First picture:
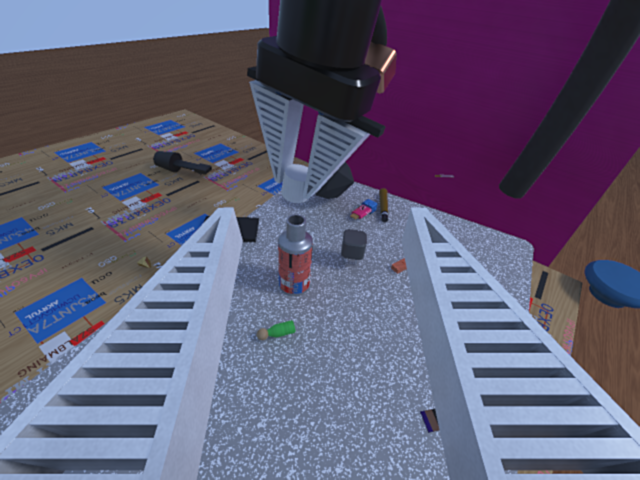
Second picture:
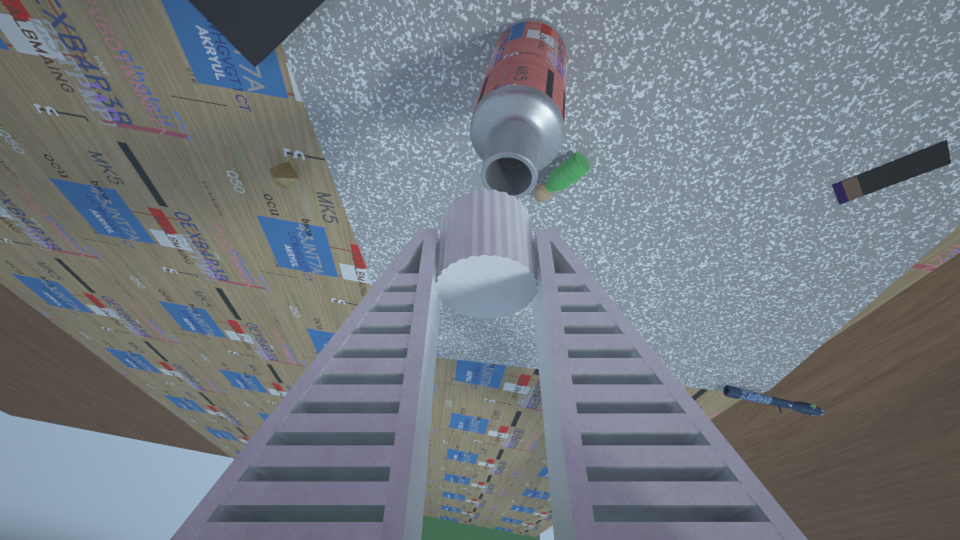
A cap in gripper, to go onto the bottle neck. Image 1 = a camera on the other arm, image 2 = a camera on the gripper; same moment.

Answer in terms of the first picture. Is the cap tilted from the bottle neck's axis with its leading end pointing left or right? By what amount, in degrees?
left, 7°

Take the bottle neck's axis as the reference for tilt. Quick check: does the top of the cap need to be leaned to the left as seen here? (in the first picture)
Yes.

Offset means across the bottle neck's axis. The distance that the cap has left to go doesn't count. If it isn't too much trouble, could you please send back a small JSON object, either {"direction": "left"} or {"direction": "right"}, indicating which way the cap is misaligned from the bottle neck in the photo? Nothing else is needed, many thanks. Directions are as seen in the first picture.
{"direction": "left"}

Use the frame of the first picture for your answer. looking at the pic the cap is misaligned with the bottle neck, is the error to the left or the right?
to the left

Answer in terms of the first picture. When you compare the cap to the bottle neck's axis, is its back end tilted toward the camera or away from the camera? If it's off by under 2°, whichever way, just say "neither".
toward

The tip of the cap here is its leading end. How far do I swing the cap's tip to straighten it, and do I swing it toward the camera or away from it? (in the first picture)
4°, toward the camera

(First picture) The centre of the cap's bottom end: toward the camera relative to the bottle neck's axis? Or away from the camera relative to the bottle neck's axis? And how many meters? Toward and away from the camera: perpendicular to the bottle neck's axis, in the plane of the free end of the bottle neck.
away, 0.0039 m

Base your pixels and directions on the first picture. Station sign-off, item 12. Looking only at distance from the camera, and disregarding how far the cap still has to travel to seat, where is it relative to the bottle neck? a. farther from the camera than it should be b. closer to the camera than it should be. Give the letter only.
a

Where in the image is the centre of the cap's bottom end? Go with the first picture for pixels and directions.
(295,194)

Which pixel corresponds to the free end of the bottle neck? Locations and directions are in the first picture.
(296,219)

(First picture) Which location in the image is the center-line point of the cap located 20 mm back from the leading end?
(298,174)

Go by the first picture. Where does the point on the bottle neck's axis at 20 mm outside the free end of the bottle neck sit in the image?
(296,201)

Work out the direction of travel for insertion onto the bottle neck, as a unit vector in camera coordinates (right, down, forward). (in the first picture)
[-0.07, 0.76, 0.65]

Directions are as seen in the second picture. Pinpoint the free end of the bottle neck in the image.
(508,177)

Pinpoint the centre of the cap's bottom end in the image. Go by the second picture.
(486,224)

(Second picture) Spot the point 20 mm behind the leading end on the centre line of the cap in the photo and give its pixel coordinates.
(486,282)

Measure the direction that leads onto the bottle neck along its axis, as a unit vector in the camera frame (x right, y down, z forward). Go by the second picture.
[0.15, -0.75, 0.64]

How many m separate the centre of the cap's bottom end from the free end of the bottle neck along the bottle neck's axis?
0.0250 m

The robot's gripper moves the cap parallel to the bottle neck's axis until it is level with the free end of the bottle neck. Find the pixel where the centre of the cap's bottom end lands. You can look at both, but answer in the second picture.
(497,169)

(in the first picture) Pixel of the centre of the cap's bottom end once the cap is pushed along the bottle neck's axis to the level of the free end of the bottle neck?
(294,217)

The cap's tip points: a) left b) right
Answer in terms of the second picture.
a

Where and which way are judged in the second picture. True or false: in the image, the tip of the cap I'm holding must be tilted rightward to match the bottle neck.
True
